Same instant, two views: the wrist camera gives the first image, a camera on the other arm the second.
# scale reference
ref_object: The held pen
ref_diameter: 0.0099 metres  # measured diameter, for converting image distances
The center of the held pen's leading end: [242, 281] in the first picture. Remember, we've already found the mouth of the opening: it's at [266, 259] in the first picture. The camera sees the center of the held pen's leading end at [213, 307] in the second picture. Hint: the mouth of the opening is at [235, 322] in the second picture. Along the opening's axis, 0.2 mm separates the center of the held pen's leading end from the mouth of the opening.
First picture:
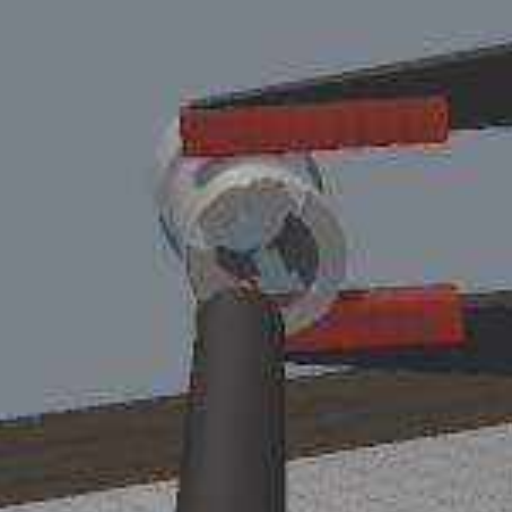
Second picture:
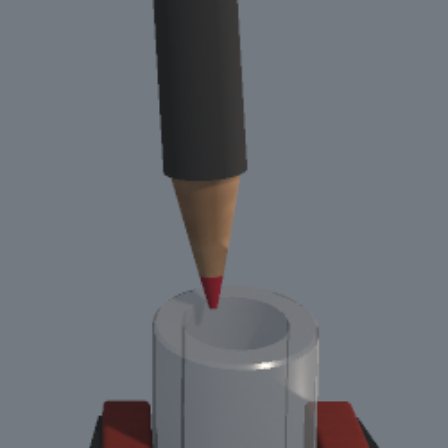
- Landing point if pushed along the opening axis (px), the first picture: [242, 281]
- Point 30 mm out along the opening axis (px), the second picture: [239, 72]

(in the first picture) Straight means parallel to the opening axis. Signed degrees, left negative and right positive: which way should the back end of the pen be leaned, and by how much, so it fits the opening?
+6°

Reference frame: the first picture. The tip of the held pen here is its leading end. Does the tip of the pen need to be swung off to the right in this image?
No.
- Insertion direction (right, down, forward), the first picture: [-0.01, -0.05, 1.00]

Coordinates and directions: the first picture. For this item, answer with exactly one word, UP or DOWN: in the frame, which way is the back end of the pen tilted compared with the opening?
DOWN

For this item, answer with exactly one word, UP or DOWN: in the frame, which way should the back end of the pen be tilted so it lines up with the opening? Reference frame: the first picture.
UP
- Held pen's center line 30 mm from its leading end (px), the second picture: [198, 57]
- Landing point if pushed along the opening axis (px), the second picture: [213, 309]

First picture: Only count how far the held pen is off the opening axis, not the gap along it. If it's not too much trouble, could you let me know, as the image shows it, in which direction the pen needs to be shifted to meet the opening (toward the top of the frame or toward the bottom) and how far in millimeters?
Toward the top of the frame, 2.6 mm

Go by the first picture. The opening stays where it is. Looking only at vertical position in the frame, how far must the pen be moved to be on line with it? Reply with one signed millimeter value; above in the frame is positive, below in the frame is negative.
+2.6 mm

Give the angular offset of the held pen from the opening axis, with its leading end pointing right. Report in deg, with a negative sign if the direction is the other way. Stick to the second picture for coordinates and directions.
4

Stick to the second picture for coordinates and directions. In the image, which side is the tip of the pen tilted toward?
Right
